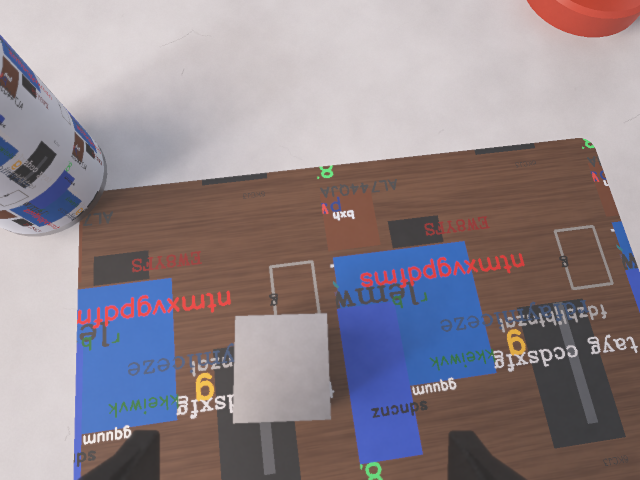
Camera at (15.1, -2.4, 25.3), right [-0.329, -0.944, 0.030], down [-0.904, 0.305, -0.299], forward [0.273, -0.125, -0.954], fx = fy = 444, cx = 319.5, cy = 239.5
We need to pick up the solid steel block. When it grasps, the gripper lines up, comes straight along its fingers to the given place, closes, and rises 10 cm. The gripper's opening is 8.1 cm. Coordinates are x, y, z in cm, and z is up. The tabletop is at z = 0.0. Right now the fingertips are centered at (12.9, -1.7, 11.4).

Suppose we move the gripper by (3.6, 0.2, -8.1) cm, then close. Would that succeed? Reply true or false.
true

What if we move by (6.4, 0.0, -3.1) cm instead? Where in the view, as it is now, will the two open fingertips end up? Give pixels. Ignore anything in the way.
(147, 275) and (356, 277)

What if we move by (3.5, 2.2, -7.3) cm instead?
(145, 369) and (324, 370)

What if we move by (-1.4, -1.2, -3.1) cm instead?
(233, 475) and (468, 474)

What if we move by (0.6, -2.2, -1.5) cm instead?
(238, 407) and (487, 408)

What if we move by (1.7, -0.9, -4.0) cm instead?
(206, 387) and (419, 388)

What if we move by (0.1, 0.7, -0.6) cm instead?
(142, 462) and (418, 462)

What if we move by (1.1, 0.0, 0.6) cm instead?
(144, 422) and (437, 423)
